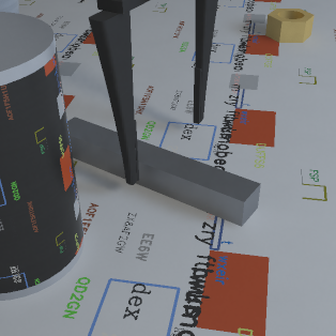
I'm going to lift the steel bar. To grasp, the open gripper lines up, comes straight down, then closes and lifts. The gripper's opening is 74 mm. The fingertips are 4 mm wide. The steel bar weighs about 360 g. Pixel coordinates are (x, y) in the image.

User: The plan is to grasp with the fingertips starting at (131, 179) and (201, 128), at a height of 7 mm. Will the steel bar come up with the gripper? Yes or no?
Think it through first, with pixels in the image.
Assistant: Way in: clear.
The fingers overlap it by 10 mm from their tips.
Width at the pads: 19 mm
Once gripped, the pads press on it head-on.
Weight: about 360 g
Center of mass: (149, 166), 1 mm horizontally from the middle of where it's gripped
The pads can hold that.
Answer: Yes
